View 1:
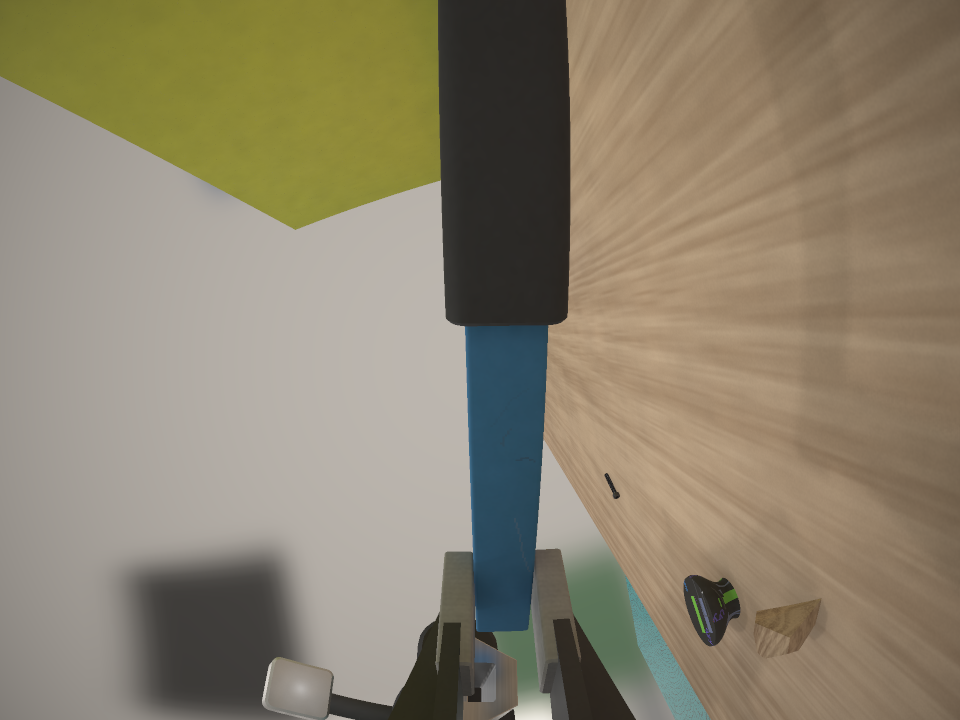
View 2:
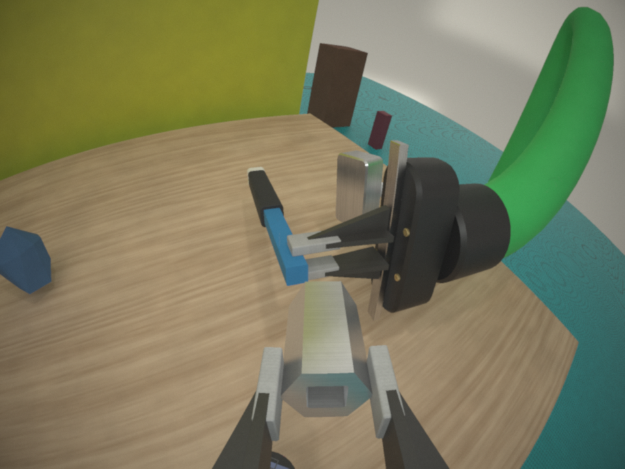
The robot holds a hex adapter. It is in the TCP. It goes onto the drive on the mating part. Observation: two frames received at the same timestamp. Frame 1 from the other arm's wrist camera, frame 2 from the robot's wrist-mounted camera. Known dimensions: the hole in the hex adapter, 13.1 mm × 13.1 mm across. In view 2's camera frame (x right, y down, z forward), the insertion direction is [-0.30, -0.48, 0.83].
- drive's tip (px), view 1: (501,611)
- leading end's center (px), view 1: (474,682)
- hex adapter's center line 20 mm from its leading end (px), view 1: (469,691)
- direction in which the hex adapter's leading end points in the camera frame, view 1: [0.08, -0.78, -0.62]
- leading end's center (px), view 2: (322,305)
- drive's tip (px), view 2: (297,275)
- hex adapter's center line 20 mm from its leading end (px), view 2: (324,336)
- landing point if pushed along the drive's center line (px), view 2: (302,263)
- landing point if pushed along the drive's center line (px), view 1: (470,621)

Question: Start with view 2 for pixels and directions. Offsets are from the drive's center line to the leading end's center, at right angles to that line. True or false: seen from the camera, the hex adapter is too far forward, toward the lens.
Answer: True

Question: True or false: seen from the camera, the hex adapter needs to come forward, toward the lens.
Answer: False

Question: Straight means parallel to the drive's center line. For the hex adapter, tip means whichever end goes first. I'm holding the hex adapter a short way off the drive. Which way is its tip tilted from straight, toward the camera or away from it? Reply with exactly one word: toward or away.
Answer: away

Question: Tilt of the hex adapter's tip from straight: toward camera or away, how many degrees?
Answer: Away, 11.2°

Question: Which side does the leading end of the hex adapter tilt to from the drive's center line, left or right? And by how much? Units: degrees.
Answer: 14.5° right

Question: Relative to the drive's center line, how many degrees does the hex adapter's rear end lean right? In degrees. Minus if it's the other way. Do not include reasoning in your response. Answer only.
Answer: -14.5
